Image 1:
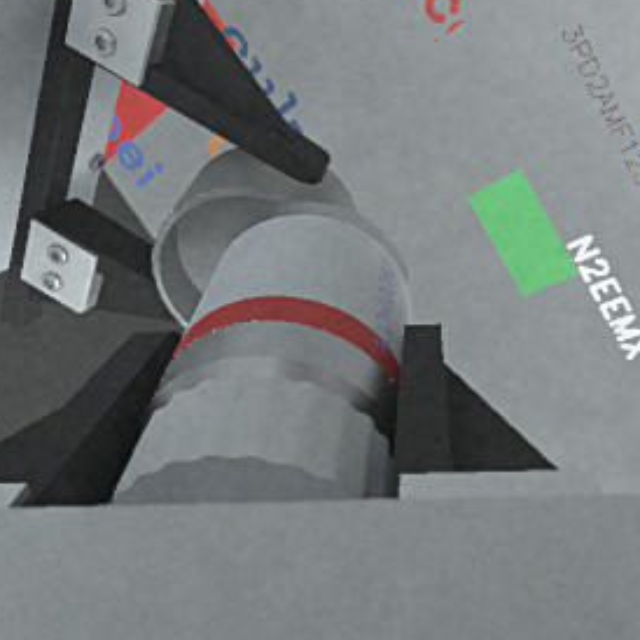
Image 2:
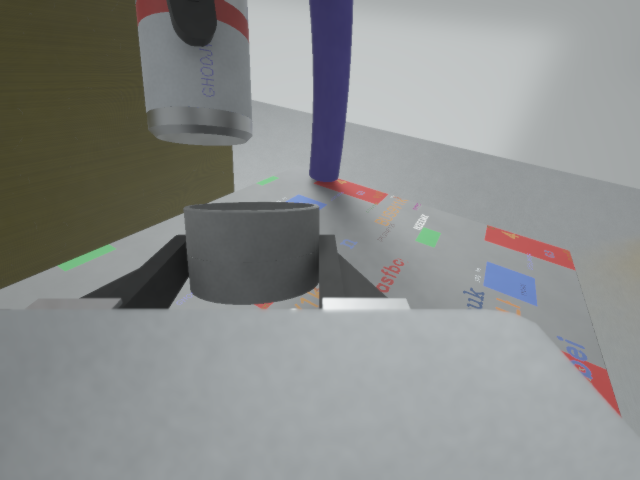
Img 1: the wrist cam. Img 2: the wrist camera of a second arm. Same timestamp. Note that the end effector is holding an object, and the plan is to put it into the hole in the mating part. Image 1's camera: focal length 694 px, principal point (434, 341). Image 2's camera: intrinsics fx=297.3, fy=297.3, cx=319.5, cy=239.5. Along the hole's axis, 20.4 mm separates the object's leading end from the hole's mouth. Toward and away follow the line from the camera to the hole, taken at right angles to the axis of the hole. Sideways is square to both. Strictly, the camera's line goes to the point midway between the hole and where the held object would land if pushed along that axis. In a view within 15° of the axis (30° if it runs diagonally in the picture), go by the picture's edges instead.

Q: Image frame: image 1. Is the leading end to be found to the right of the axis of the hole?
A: yes
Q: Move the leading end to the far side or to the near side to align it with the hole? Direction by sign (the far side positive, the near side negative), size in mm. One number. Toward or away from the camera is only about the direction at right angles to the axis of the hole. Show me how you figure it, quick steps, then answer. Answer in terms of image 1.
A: Image 1: leading end at (317, 283), hole at (252, 280)
Image 2: leading end at (203, 140), hole at (254, 205)
Let g be the gap along the axis, d the offset away from image 1's camera, and s the offset to the right in image 1
s ≈ 11.2 mm
In image 1 it looks -3.6 mm out along the axis: 0.55 g + 0.83 d - 0.06 s = -3.6
In image 2 it looks 21.3 mm out along the axis: 1.0 g - 0.01 d + 0.07 s = 21.3
Solving: g = 20.3 mm, d = -17.0 mm
Answer: 17.0
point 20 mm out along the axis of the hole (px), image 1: (230, 337)
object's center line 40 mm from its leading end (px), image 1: (276, 451)
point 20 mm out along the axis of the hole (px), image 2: (251, 136)
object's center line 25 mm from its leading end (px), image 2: (198, 56)
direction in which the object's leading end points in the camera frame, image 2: [0.00, 0.98, 0.18]
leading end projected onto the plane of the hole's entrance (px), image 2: (208, 203)
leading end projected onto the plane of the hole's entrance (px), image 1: (331, 229)
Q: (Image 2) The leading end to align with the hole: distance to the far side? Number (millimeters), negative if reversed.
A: -14.5
